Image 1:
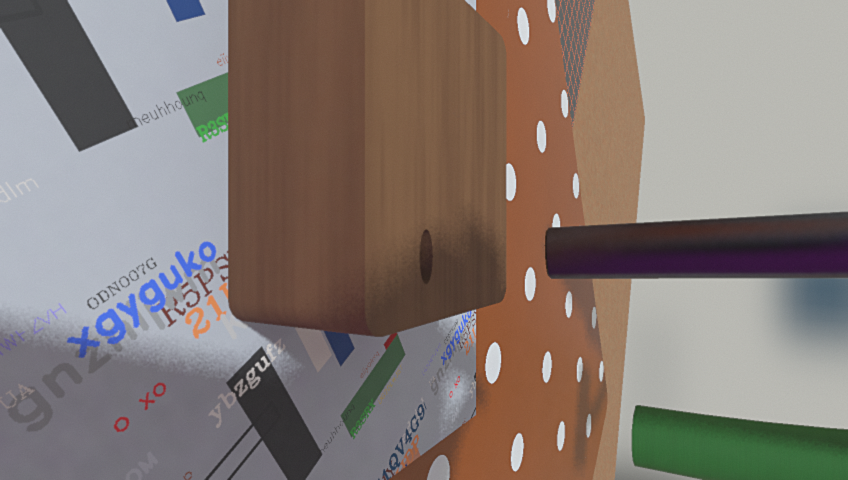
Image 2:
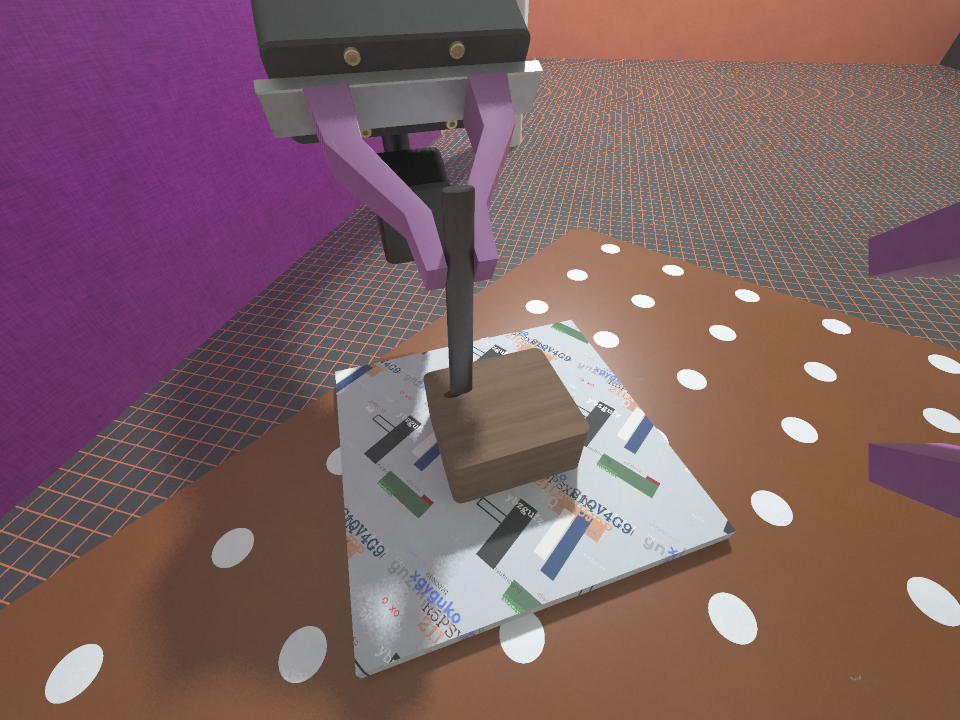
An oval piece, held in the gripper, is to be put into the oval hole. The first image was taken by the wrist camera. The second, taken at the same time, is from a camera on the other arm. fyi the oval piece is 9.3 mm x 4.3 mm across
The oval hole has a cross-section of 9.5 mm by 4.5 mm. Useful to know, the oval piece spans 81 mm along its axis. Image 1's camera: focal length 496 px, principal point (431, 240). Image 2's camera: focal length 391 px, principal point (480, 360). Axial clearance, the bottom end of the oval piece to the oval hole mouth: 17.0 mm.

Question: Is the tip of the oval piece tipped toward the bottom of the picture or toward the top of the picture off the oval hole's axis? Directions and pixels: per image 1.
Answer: Down
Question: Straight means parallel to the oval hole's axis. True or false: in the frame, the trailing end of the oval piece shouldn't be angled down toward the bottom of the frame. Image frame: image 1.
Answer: False
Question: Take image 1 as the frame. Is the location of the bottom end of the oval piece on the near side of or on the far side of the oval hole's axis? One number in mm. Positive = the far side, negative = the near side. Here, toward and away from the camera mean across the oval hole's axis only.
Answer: 14.2
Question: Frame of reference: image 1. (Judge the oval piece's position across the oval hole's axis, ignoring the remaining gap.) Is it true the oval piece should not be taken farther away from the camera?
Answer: Yes
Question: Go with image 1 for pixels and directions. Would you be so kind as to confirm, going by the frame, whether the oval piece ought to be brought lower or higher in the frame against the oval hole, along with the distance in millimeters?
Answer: Lower, 1.0 mm
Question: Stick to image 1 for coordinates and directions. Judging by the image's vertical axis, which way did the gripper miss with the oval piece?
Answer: Up
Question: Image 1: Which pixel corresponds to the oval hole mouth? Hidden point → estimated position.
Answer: (426, 256)
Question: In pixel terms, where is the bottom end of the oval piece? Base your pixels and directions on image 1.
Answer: (547, 253)
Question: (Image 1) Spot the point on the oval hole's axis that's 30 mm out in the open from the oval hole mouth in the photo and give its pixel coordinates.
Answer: (608, 260)
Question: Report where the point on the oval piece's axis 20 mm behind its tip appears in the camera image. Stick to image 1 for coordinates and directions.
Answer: (670, 249)
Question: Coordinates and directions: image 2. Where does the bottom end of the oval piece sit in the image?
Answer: (461, 391)
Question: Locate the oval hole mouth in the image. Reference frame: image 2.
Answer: (453, 393)
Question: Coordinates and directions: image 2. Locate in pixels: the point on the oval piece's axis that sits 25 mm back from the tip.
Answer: (460, 345)
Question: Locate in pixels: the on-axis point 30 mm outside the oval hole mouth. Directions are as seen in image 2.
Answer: (449, 345)
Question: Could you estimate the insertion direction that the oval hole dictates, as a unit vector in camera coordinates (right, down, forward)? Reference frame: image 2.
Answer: [0.02, 0.72, 0.70]
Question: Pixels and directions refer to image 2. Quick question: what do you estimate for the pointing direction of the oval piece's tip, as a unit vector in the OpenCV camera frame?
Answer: [-0.02, 0.72, 0.69]
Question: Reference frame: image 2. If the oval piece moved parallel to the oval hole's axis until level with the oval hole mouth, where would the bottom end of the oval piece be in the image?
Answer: (463, 416)
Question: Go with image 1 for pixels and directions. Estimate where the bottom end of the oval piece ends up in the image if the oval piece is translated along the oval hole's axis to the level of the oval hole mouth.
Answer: (462, 252)
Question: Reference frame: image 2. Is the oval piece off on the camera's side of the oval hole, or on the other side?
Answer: the camera's side
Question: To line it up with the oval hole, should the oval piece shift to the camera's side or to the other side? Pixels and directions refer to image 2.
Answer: the other side
